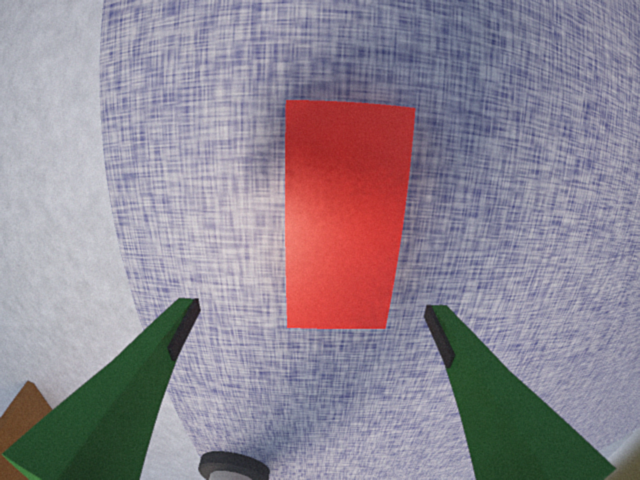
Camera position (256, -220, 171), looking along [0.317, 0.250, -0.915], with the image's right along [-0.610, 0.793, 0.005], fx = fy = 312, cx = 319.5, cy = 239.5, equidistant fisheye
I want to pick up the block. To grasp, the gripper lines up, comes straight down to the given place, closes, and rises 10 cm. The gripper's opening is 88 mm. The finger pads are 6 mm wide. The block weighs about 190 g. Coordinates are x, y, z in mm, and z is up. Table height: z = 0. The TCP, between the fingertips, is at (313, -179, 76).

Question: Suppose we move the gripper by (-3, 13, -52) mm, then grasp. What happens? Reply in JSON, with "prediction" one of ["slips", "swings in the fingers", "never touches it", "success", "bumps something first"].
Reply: {"prediction": "success"}

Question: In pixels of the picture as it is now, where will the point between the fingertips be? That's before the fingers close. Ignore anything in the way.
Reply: (337, 260)

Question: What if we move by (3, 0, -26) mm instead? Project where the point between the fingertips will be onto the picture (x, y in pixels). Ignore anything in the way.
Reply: (308, 281)

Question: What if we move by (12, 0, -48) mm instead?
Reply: (300, 269)

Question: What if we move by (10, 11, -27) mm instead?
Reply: (318, 301)

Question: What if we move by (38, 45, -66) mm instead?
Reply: (334, 320)
